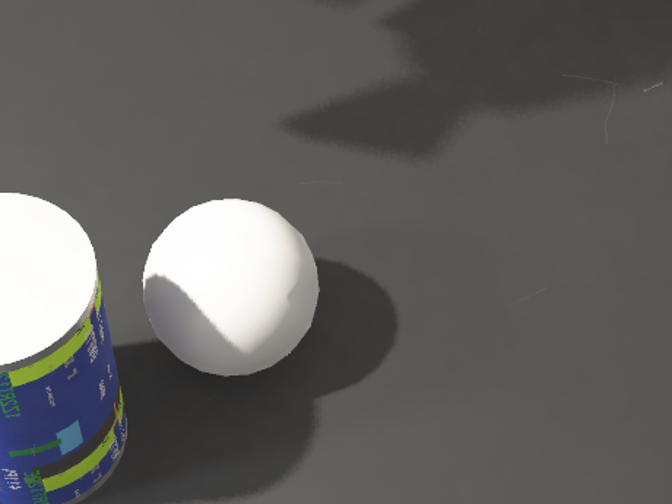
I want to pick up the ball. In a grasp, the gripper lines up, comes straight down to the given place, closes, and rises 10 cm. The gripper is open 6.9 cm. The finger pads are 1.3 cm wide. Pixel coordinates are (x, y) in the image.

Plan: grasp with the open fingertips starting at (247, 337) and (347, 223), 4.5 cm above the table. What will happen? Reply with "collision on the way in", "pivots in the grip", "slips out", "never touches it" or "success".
collision on the way in
